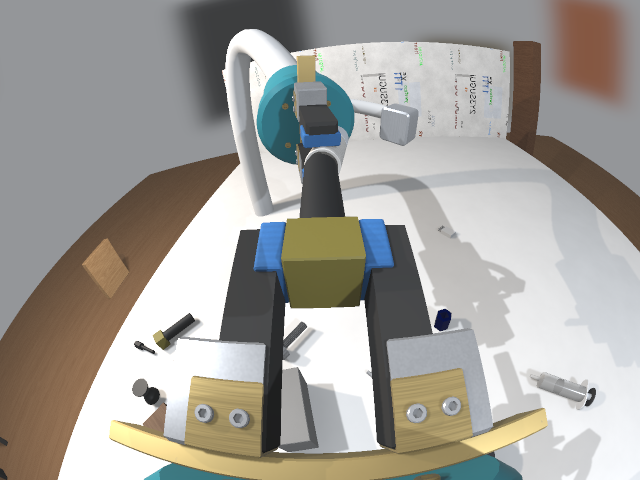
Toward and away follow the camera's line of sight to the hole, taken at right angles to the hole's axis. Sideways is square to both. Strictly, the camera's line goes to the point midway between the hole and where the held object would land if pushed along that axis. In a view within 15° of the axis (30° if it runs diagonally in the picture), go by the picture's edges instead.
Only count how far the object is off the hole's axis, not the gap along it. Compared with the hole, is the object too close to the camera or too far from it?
Too close

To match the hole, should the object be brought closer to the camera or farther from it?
Farther

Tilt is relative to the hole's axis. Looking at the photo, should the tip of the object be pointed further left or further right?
It should be pointed further right.

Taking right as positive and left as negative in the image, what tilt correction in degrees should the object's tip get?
10°
